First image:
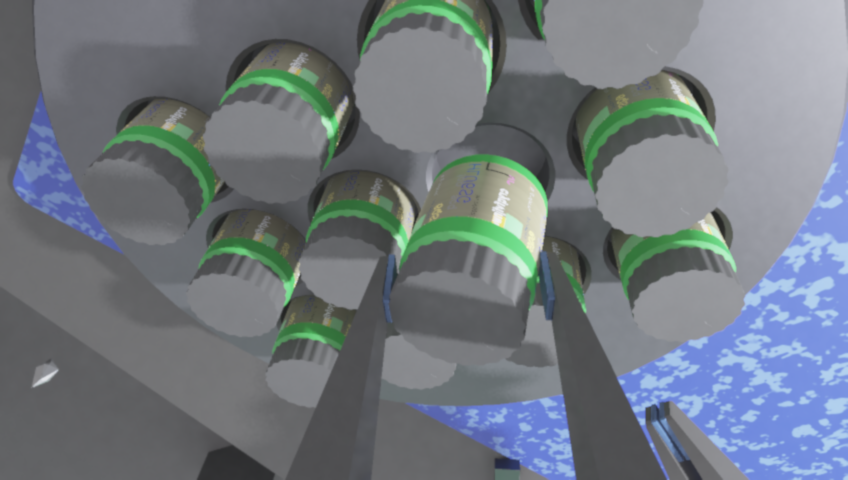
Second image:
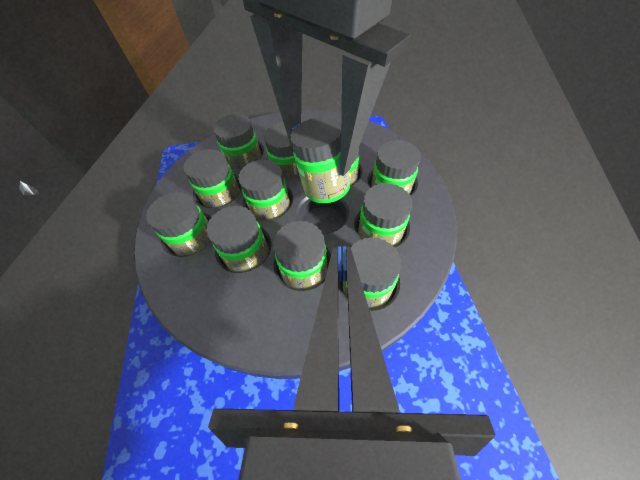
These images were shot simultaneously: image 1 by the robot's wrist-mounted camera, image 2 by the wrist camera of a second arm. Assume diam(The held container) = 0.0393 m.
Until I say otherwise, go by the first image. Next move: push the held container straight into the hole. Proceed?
No. Swing the held container's rear end 8.5 degrees right, pivoting on its leading end. Move the held container 8.2 mm to the far side. Then push it straight in.
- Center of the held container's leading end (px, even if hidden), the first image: [488, 201]
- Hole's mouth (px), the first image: [489, 180]
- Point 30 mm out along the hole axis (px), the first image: [488, 230]
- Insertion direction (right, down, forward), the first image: [0.10, -0.65, 0.76]
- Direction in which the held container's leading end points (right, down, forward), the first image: [0.25, -0.65, 0.72]
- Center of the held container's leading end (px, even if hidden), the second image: [327, 188]
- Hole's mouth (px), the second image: [322, 212]
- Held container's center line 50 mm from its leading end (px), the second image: [316, 136]
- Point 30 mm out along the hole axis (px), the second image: [321, 189]
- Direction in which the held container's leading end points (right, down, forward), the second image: [0.17, 0.59, 0.79]
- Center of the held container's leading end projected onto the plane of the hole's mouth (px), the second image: [327, 206]
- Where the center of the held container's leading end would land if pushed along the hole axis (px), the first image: [489, 161]
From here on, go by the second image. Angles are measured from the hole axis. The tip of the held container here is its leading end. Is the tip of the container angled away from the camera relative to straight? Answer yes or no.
no
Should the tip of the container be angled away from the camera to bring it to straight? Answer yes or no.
yes
